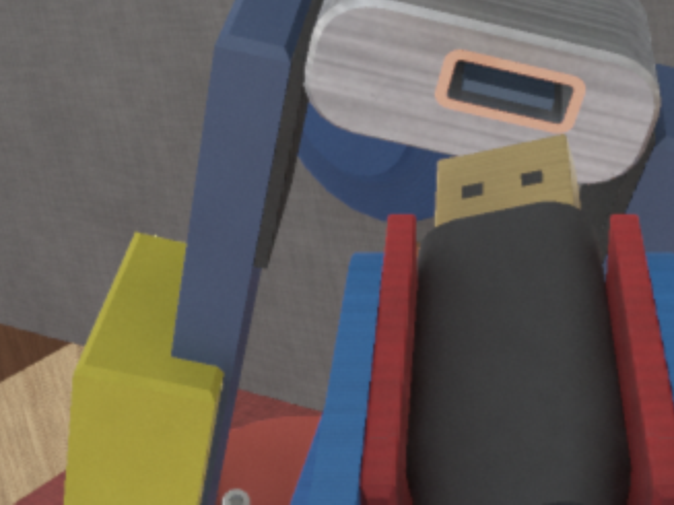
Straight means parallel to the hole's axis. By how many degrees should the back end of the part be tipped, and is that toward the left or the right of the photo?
3°, toward the left.
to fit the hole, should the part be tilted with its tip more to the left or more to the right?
right
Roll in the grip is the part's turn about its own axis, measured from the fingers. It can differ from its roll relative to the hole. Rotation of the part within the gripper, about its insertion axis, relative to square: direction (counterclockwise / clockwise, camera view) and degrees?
counterclockwise, 15°
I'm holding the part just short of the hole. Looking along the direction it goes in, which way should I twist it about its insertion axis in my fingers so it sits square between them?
Clockwise
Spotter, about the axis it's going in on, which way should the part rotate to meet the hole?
Clockwise
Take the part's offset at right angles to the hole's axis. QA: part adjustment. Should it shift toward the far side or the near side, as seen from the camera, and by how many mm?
Far side, 2 mm
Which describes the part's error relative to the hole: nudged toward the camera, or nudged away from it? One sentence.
It's nudged toward the camera.
